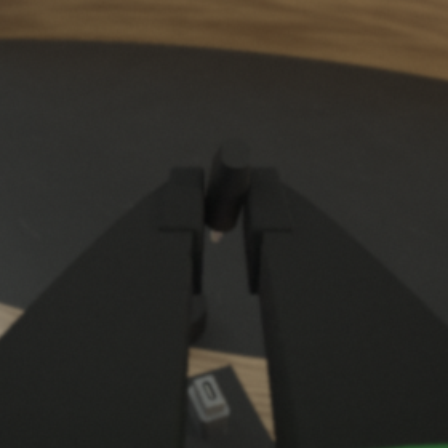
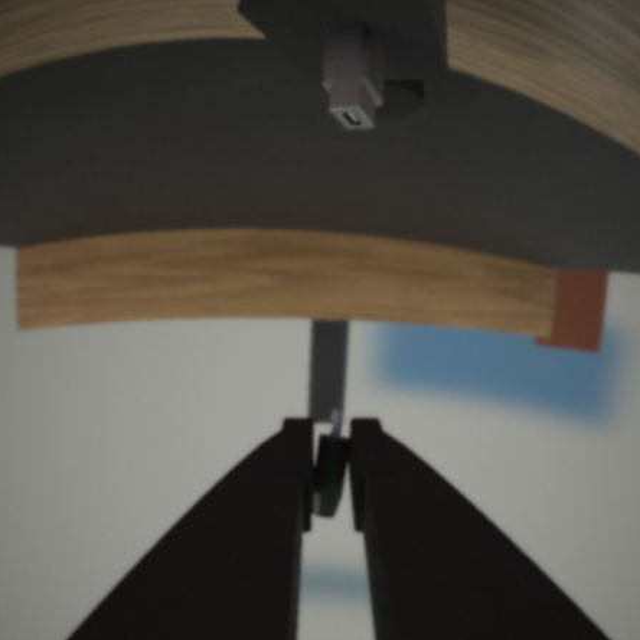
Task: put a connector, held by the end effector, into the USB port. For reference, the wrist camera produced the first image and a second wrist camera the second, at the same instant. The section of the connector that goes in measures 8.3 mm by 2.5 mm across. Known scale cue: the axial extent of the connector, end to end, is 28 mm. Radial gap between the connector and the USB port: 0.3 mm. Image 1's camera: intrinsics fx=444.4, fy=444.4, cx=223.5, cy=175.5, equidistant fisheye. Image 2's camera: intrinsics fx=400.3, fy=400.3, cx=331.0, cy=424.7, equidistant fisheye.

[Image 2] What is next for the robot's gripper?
Swing the connector's back end 5° right and 17° away from the camera, pivoting on its tip. Twist it 22° counterclockwise, as seen from its back end. Shift the connector 0.6 mm left and 1.7 mm towards the camera. Then push it straight in.
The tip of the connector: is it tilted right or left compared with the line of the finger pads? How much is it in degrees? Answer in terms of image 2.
right, 8°
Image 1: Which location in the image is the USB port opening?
(209, 390)
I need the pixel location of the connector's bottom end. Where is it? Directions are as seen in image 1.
(216, 229)
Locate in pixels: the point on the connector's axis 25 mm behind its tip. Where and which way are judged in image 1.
(232, 163)
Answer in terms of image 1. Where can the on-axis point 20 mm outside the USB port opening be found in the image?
(211, 361)
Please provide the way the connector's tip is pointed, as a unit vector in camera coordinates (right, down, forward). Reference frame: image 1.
[-0.16, 0.66, 0.73]
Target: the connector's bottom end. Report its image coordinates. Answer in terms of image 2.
(338, 410)
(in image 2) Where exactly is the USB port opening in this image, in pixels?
(352, 119)
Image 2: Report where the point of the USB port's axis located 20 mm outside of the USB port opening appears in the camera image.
(348, 189)
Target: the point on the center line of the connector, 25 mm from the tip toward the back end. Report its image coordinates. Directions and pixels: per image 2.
(325, 501)
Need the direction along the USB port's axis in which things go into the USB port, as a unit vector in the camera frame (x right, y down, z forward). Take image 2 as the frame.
[0.05, -0.94, -0.33]
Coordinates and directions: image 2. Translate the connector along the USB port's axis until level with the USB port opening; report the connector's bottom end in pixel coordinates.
(354, 121)
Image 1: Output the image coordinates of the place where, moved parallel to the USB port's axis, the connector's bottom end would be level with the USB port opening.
(207, 386)
